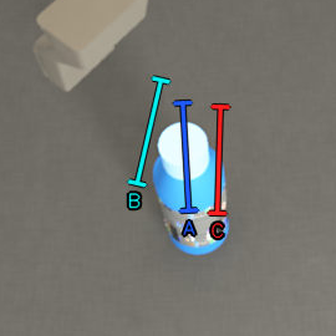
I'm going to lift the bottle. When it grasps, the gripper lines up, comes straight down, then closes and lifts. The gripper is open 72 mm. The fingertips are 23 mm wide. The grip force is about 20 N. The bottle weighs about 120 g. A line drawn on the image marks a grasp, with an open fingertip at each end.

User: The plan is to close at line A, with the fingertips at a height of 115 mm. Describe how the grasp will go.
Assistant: It's held firmly, and lifts cleanly.
